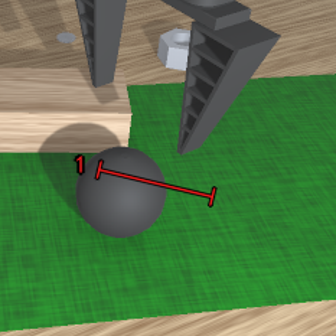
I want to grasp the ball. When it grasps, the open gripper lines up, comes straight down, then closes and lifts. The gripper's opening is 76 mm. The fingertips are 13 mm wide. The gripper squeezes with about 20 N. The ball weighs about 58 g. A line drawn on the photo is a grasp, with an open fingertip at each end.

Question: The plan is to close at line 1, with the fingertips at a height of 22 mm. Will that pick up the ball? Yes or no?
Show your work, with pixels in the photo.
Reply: Open fingertips: [99, 169] and [212, 196]
Way in: a finger hits the ball at [97, 162].
Answer: No
